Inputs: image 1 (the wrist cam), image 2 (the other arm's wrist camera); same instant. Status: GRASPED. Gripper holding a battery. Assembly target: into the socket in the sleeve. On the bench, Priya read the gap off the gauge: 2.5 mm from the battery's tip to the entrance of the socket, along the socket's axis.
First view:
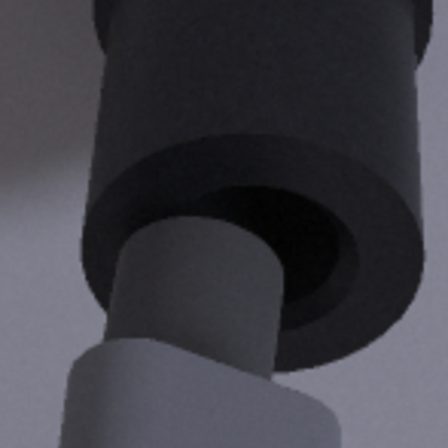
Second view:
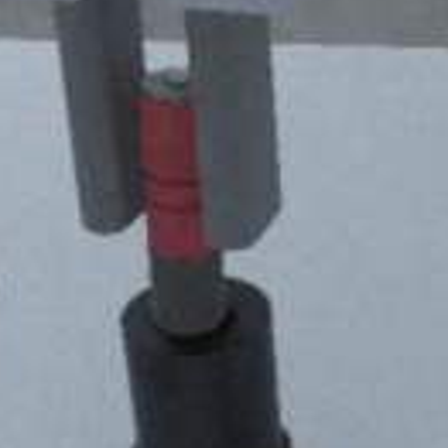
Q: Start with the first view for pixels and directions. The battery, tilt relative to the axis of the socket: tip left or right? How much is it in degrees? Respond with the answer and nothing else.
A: right, 4 degrees

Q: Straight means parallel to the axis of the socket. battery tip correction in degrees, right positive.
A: -4

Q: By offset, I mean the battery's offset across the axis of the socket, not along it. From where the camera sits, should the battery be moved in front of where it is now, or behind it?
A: behind

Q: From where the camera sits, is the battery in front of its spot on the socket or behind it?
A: in front

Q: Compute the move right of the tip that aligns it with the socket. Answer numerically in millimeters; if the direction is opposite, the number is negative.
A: 4

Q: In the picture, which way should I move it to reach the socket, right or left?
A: right
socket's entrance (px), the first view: (252, 262)
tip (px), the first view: (201, 270)
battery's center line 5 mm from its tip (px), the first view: (194, 315)
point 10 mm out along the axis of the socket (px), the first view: (248, 348)
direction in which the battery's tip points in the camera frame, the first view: [0.10, -0.78, 0.62]
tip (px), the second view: (188, 314)
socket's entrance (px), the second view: (196, 313)
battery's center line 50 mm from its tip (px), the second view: (178, 83)
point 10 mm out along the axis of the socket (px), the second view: (191, 269)
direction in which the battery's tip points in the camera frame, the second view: [0.00, 0.85, 0.53]
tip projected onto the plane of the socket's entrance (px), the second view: (189, 325)
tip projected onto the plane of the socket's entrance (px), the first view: (203, 249)

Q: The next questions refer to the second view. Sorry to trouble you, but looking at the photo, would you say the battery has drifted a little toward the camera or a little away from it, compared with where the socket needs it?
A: toward

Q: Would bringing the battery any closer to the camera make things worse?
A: Yes

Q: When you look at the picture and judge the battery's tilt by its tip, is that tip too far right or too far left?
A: The tip is too far left.

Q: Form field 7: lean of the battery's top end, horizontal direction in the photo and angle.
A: Right, 3°
